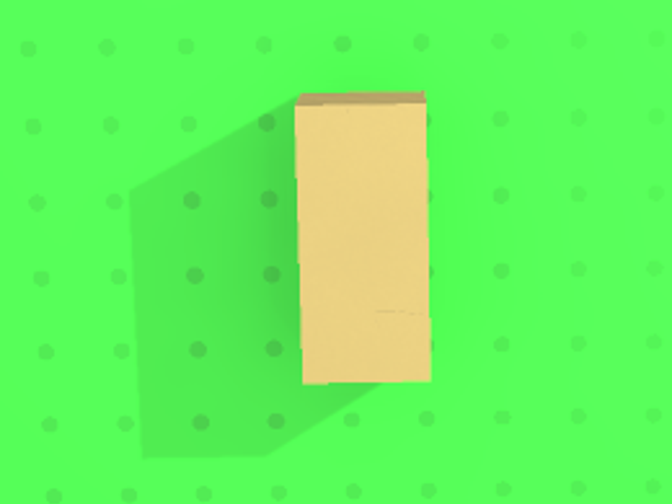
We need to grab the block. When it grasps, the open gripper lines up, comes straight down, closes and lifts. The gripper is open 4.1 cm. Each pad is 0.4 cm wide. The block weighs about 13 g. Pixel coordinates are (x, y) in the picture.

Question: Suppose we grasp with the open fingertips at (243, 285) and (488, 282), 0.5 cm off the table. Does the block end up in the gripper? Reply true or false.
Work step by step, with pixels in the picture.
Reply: Way in: clear.
The fingers overlap it by 1.0 cm from their tips.
Width at the pads: 2.0 cm
Once gripped, the pads press on it head-on.
Weight: about 13 g
Center of mass: (364, 235), 0.9 cm horizontally from the middle of where it's gripped
The pads can hold that.
Answer: true
